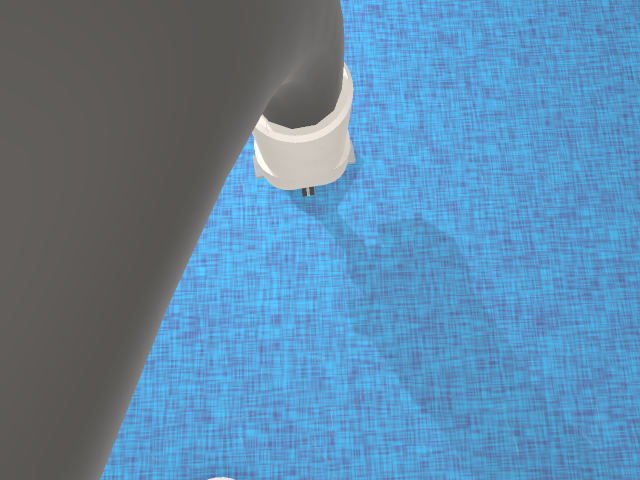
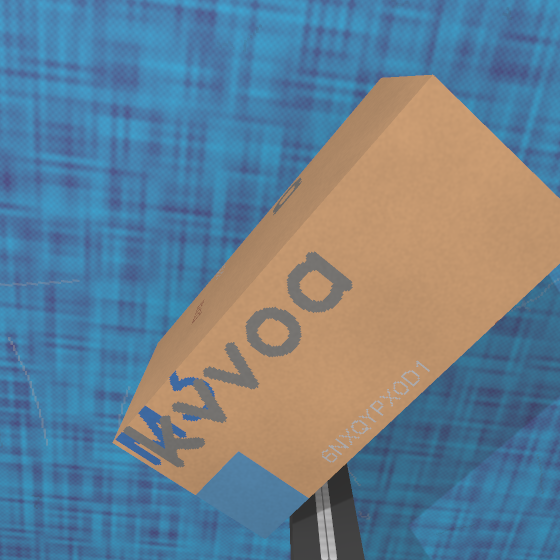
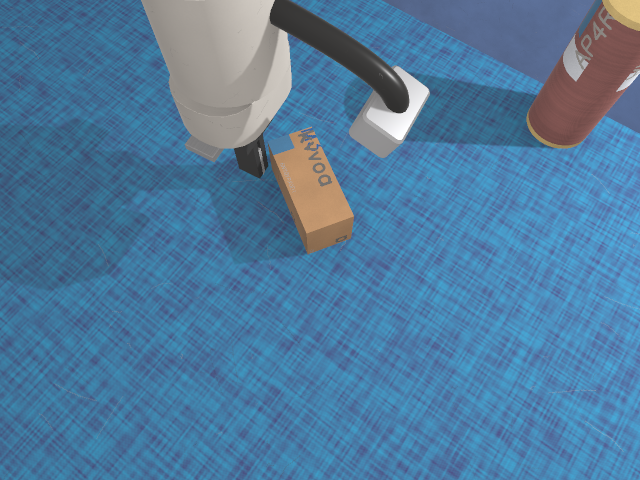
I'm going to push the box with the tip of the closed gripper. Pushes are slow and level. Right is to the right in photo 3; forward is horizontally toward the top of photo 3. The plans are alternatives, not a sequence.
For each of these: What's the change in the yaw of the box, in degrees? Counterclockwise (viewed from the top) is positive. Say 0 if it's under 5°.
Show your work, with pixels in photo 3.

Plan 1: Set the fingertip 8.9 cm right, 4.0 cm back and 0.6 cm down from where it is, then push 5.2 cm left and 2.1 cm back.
Center of mass: (309, 190)
Path: (365, 216) to (298, 240)
Looking along the push, its line passes 3.0 cm left of the center of mass.
Pushing on the left turns it clockwise.
Answer: -50

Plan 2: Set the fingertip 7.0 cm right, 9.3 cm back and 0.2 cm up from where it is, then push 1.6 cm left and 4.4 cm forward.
Center of mass: (309, 190)
Path: (342, 277) to (320, 222)
The line of the push goes through the center of mass.
That leaves almost no lever to turn it.
Answer: 0
